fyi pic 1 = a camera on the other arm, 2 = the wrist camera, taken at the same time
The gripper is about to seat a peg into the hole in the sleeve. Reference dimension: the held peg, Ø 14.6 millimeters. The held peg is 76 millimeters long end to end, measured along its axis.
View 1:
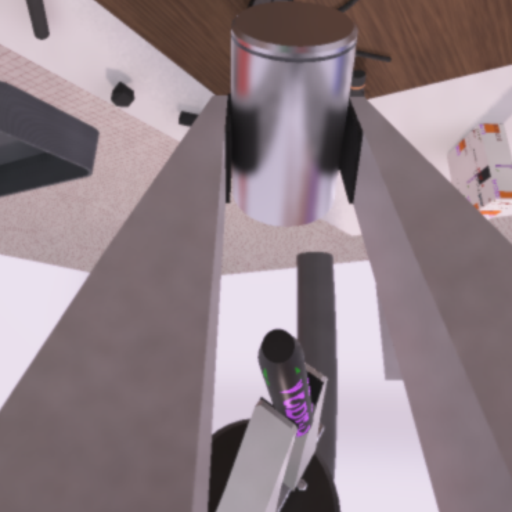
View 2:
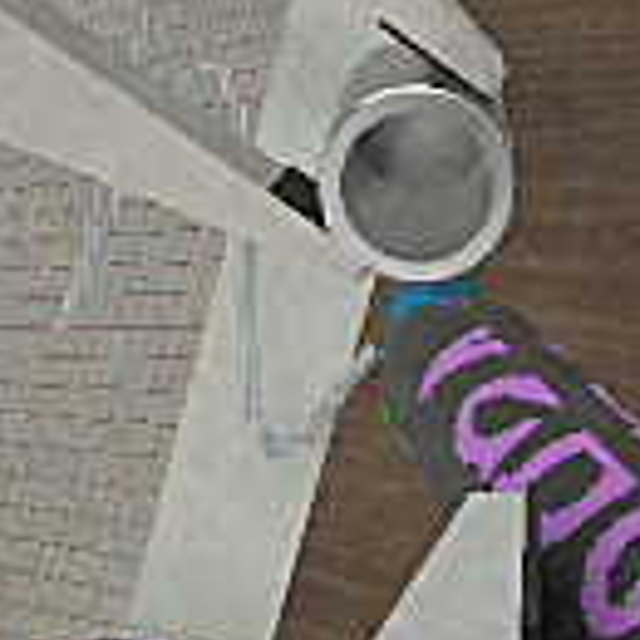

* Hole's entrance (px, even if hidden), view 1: (283, 190)
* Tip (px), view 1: (278, 345)
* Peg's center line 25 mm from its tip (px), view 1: (285, 373)
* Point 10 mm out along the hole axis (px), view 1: (281, 222)
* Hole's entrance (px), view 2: (417, 188)
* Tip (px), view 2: (440, 354)
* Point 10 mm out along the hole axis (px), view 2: (416, 207)
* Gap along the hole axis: 64 mm
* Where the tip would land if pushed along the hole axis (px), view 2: (441, 187)
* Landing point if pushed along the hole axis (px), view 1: (290, 184)
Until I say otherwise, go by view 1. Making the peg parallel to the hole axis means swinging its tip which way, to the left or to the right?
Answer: Right
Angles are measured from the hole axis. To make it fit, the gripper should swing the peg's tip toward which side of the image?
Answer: Right
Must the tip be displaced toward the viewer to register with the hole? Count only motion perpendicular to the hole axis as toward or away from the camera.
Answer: Yes
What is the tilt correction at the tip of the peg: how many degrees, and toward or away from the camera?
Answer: 13° away from the camera
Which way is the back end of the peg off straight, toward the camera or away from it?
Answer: Away from the camera, by 13°.
